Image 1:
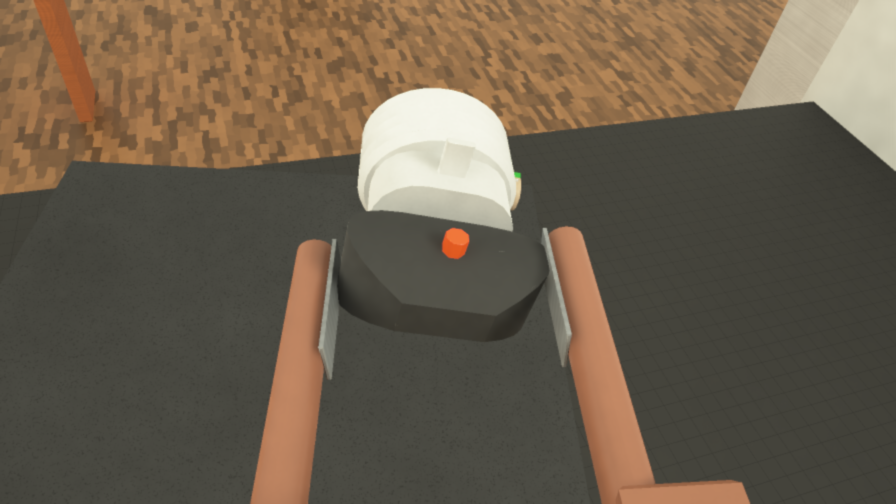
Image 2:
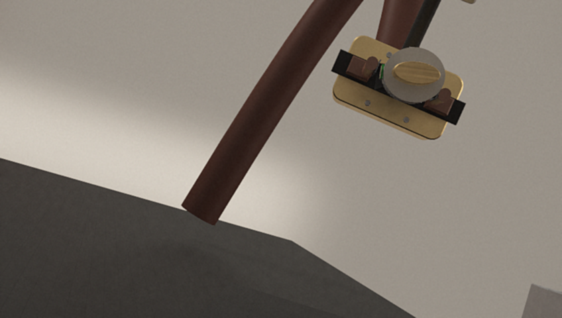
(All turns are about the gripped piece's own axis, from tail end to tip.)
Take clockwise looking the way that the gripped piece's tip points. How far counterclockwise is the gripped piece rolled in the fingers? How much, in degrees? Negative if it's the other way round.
-16
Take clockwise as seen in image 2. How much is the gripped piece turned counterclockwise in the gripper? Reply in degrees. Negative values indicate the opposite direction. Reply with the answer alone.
16
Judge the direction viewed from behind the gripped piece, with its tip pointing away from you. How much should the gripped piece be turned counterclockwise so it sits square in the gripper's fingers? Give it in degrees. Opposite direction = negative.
16
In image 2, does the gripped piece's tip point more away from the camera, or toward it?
Toward
